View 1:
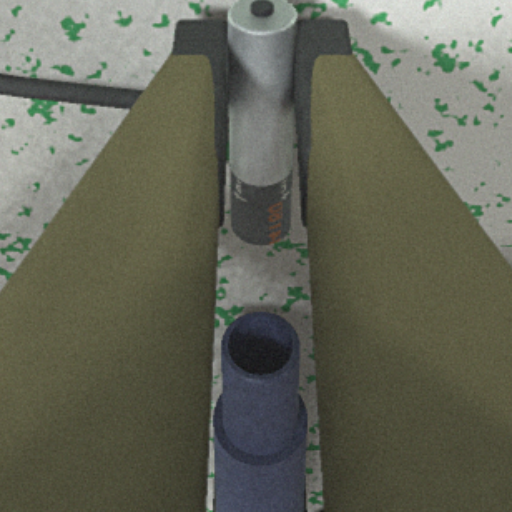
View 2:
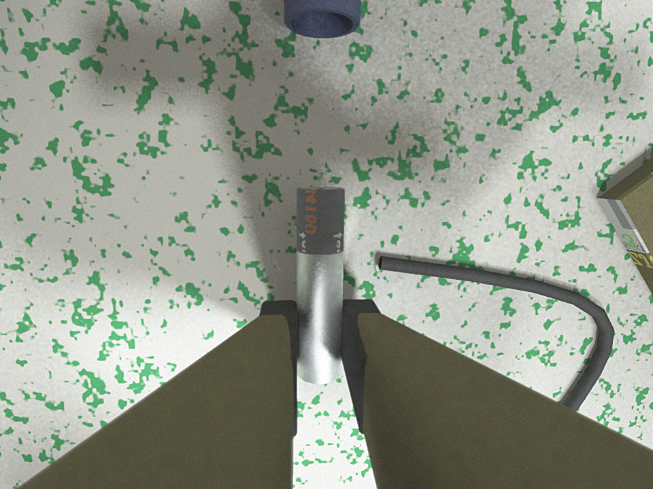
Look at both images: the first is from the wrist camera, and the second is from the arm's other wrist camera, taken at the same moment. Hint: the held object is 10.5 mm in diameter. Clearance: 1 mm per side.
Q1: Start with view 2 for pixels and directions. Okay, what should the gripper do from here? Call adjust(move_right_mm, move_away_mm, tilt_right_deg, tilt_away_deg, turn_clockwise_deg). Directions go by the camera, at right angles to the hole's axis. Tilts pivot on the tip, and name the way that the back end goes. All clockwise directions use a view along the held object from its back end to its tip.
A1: adjust(0.0, 0.1, 0, 0, 0)
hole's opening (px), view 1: (260, 344)
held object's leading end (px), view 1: (260, 223)
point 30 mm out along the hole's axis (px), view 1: (260, 231)
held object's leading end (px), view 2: (320, 187)
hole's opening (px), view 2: (322, 25)
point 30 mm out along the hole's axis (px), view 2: (320, 177)
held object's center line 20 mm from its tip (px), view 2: (319, 276)
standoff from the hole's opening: 32 mm
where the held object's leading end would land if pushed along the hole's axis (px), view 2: (322, 25)
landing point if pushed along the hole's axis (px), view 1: (260, 345)
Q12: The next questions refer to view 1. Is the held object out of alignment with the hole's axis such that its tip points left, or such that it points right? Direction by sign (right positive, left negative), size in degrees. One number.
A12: 0
